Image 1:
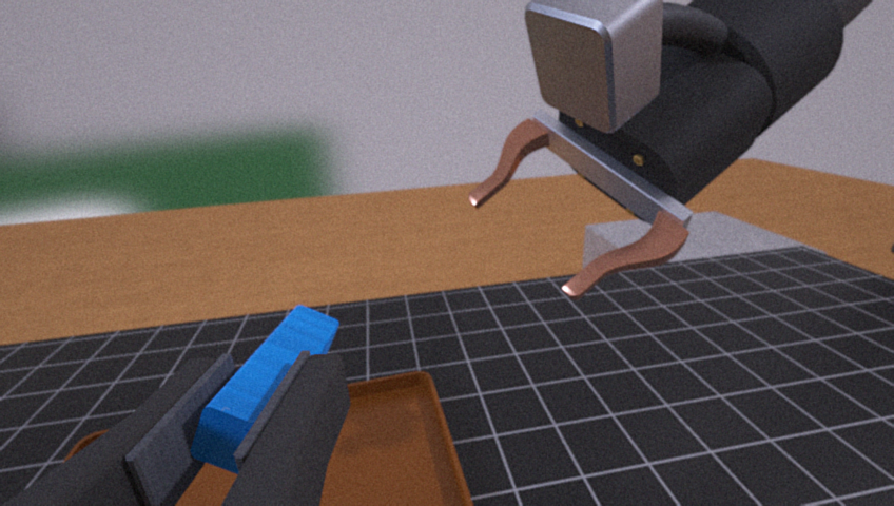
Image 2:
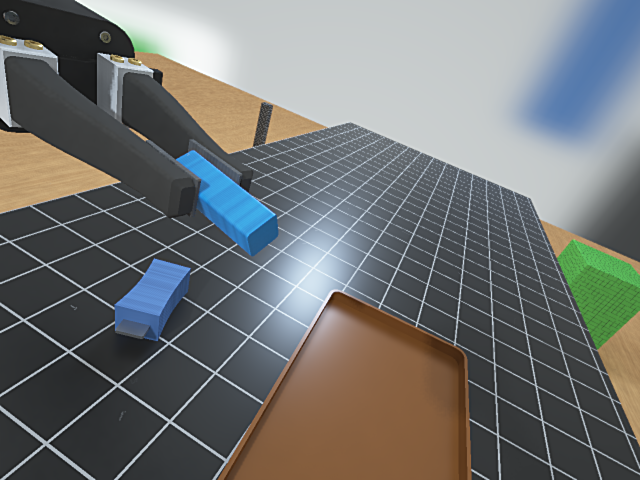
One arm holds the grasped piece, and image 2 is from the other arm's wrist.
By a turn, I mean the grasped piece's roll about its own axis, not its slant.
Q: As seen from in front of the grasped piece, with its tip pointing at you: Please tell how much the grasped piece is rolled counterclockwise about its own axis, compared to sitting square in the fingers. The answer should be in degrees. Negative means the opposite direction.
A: 28

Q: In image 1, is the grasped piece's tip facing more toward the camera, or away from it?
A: away

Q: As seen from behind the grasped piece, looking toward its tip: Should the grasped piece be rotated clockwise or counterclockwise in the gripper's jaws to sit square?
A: counterclockwise

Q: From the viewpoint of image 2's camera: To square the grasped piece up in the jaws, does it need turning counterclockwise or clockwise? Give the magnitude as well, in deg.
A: clockwise, 28 degrees
